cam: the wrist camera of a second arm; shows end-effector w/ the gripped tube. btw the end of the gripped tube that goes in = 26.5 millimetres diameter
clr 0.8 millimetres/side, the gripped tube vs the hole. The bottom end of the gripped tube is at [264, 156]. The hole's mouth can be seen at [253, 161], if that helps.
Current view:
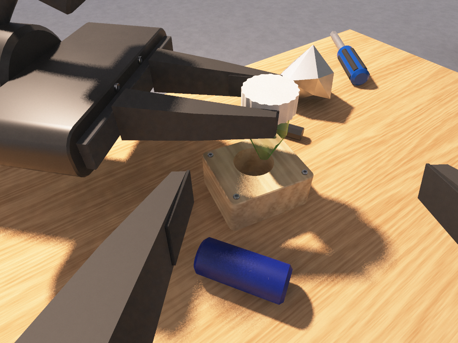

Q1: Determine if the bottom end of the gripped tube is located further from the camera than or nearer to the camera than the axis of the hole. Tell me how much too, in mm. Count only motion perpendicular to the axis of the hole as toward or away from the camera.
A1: 3 mm further
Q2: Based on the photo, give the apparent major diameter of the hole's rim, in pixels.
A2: 41
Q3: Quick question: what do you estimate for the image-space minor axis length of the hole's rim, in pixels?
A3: 28
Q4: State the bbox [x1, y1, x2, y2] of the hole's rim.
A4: [233, 148, 273, 175]
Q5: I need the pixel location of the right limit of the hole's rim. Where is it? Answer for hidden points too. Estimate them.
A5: [274, 163]
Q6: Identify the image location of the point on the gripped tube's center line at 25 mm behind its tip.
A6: [266, 128]
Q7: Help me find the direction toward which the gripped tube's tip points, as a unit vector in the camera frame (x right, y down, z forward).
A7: [0.01, 0.69, 0.72]
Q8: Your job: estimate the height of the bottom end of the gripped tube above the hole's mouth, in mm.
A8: 3
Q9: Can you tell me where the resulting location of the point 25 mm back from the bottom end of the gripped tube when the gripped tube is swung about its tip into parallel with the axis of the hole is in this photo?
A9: [267, 127]
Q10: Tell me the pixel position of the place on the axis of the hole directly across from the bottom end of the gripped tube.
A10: [253, 158]
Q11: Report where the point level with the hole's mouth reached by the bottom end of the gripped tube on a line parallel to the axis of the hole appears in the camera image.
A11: [263, 159]
